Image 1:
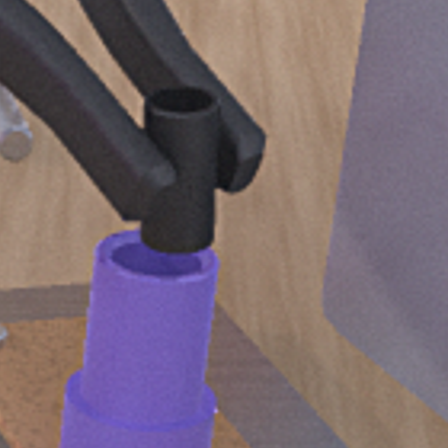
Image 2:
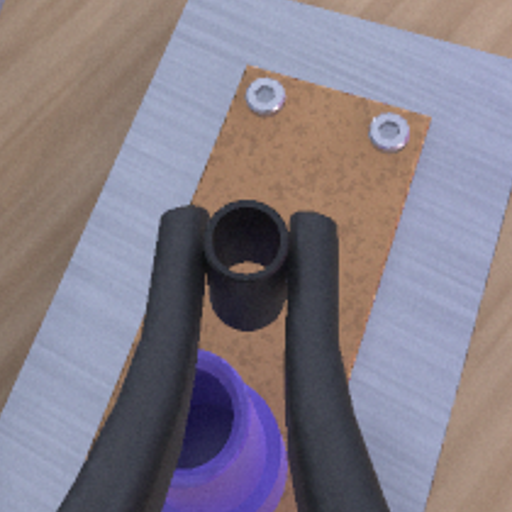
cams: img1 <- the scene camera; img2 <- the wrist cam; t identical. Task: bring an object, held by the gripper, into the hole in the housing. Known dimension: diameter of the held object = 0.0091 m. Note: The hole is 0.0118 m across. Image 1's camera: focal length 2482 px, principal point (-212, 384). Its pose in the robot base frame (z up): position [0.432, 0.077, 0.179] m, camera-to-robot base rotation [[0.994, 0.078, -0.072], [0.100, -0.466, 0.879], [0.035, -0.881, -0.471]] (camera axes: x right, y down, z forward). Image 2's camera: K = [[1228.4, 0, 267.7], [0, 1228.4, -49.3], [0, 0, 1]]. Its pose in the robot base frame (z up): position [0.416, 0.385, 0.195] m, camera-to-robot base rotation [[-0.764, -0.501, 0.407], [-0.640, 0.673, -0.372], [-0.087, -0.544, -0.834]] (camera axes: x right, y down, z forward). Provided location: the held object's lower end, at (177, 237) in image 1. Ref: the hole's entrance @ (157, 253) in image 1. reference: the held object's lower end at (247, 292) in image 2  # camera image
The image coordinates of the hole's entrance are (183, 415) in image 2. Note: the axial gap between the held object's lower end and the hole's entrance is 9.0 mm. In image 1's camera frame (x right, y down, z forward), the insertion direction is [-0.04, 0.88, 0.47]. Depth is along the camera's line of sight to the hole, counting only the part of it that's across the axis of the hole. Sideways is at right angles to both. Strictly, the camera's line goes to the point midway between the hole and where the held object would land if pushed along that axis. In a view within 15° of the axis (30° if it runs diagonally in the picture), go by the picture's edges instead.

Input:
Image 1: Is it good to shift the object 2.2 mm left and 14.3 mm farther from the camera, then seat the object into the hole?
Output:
No. Tilt the object's tail end 4° right and 3° farther from the camera, pivoting on its tip. Then make that move, and push it straight in.

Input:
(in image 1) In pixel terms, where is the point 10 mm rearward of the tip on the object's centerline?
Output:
(179, 163)

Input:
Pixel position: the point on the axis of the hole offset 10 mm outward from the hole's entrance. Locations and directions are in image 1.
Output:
(165, 183)

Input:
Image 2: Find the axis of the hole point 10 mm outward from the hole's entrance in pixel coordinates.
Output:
(171, 395)

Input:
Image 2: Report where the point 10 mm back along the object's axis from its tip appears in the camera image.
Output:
(246, 265)

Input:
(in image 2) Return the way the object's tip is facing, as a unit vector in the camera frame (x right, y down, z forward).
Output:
[-0.01, 0.54, 0.84]

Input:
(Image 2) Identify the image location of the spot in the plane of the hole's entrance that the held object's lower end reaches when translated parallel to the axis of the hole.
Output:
(255, 315)

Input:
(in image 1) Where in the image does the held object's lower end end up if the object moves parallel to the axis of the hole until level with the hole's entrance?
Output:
(169, 303)

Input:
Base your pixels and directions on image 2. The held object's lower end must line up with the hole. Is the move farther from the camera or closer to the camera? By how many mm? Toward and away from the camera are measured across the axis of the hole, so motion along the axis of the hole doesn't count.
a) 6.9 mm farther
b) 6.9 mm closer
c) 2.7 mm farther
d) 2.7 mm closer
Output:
b

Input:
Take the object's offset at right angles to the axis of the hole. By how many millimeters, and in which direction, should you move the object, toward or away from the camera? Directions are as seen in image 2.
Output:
6.9 mm toward the camera
